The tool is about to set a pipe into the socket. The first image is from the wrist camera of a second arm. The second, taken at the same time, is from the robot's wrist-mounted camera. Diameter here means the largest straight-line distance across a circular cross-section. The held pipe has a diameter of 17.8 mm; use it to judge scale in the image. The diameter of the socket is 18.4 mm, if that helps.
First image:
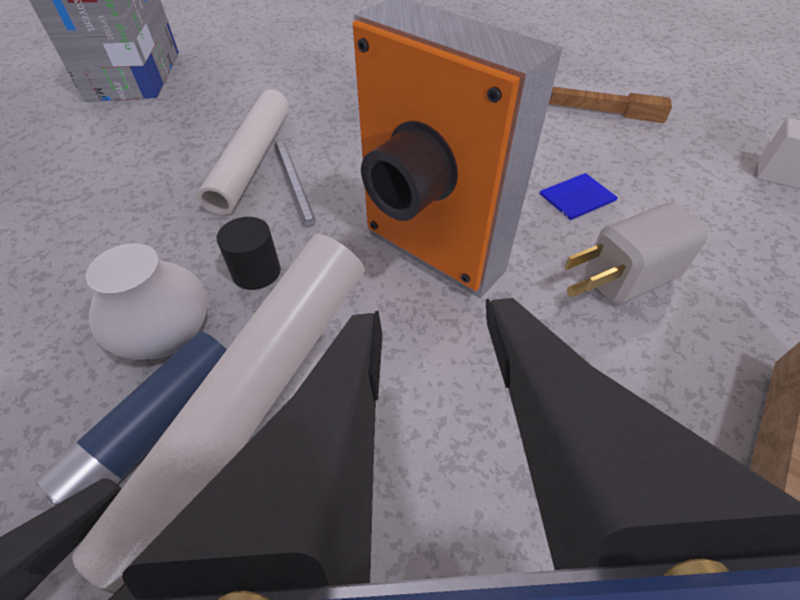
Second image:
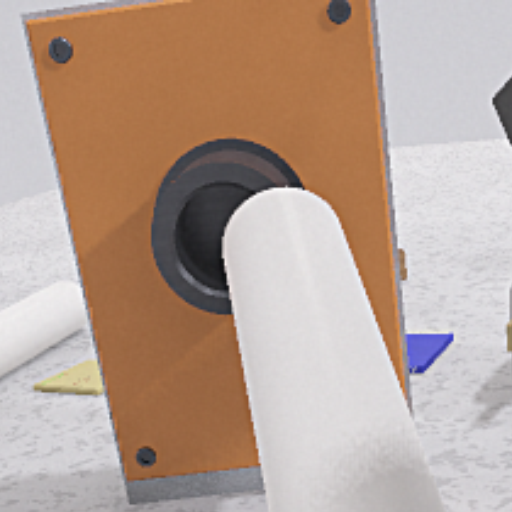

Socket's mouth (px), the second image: (225, 240)
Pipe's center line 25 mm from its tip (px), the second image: (306, 331)
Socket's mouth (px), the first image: (389, 187)
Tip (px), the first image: (338, 254)
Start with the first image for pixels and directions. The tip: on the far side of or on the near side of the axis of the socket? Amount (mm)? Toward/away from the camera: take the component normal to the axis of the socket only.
11 mm to the near side
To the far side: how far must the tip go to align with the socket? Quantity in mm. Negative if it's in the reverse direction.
11
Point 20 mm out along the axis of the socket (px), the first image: (348, 217)
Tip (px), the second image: (283, 246)
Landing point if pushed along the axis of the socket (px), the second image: (290, 207)
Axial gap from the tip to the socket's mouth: 37 mm
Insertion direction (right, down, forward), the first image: [0.64, -0.60, 0.48]
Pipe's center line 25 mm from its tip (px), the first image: (287, 325)
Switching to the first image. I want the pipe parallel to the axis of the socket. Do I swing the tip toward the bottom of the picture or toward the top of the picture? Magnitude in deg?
15° down
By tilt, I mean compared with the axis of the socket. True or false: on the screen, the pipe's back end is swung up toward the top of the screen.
False
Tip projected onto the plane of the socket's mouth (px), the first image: (417, 192)
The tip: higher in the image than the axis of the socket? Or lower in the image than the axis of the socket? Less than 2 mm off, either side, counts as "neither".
Lower
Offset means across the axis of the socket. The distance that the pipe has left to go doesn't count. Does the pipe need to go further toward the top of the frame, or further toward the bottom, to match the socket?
Further toward the top
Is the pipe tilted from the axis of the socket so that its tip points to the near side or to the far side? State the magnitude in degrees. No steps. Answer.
8° to the near side
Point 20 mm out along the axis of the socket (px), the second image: (215, 263)
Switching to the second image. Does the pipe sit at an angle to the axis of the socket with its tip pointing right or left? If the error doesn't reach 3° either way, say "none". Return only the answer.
Left
